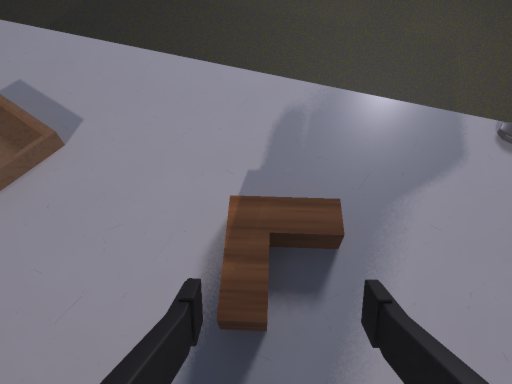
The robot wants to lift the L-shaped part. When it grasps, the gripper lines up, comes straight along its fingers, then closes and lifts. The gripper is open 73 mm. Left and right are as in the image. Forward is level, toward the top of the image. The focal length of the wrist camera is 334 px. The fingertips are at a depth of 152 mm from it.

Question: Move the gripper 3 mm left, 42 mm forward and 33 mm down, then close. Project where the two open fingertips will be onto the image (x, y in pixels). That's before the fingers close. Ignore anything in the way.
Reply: [211, 247] and [331, 248]

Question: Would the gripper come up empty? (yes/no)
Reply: no
